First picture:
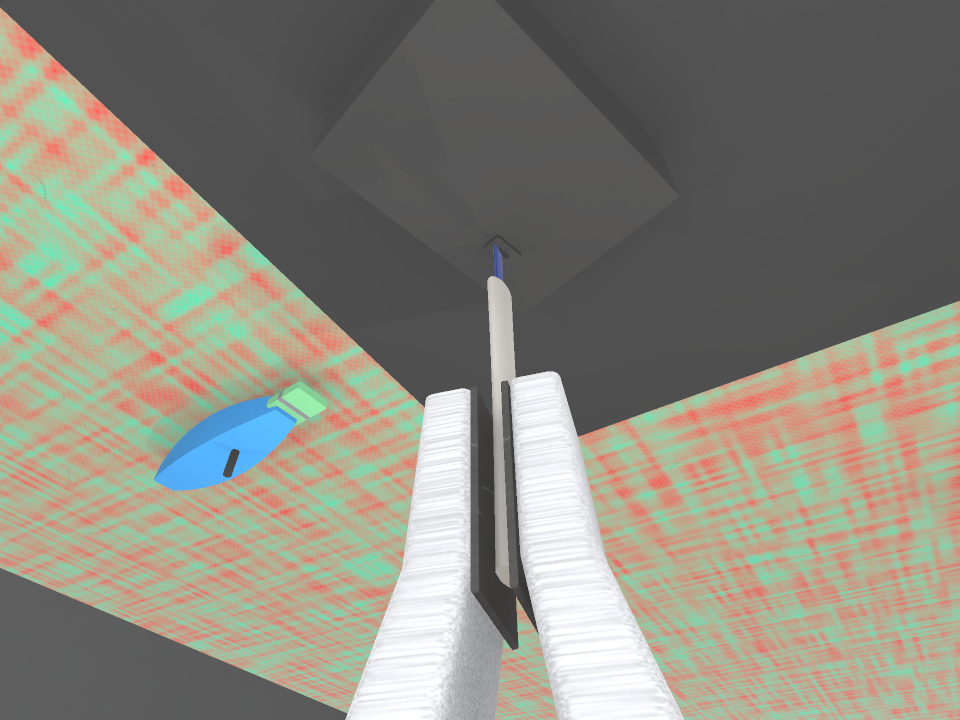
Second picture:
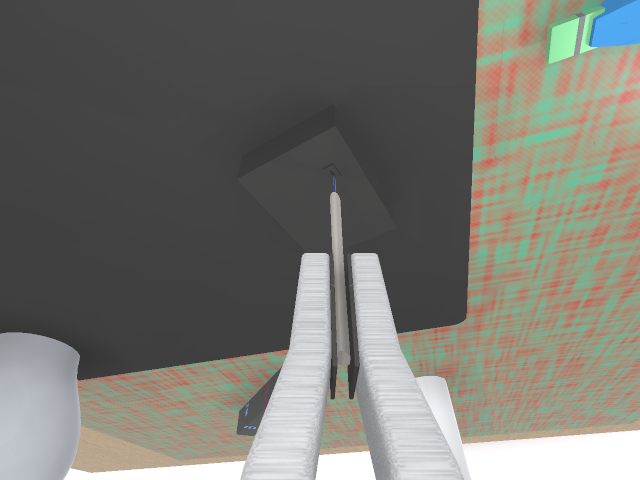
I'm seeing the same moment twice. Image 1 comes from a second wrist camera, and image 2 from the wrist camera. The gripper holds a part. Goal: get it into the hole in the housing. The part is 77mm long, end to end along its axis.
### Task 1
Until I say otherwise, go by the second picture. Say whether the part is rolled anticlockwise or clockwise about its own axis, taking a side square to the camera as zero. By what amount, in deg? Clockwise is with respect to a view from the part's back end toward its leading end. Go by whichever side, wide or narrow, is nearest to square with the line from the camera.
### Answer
Unclear from this view: probably between 3° clockwise and 30° anticlockwise. I'd look again from closer, or from another side.

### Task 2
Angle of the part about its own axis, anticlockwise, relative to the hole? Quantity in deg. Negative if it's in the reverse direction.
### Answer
-21

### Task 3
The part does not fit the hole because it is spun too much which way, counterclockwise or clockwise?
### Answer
clockwise

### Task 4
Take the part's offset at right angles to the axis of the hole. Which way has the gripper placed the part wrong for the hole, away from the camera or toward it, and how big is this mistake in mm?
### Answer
Away from the camera, 1.7 mm.

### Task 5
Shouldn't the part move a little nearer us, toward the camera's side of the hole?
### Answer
Yes

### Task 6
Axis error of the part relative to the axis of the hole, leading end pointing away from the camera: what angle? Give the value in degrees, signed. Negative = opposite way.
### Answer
1

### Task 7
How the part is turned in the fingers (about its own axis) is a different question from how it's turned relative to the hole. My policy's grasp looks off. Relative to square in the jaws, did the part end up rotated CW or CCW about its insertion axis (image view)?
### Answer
CCW

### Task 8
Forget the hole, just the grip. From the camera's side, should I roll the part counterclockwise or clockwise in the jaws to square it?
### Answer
clockwise
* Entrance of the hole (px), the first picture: [502, 252]
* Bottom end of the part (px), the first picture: [497, 250]
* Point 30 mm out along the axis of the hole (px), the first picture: [504, 343]
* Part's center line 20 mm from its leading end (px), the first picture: [500, 309]
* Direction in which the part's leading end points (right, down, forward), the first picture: [0.00, -0.72, 0.69]
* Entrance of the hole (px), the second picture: [332, 173]
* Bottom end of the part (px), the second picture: [334, 178]
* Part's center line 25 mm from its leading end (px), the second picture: [336, 220]
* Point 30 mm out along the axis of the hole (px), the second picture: [336, 225]
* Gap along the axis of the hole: 1.1 mm
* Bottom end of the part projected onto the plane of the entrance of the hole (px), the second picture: [334, 177]
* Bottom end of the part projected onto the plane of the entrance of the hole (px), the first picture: [497, 247]

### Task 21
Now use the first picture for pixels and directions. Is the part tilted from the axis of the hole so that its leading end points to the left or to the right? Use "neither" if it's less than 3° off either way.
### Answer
neither

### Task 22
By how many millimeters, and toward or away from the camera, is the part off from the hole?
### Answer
1.4 mm toward the camera.

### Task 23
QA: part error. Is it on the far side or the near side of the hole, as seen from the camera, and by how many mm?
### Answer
Near side, 1.4 mm
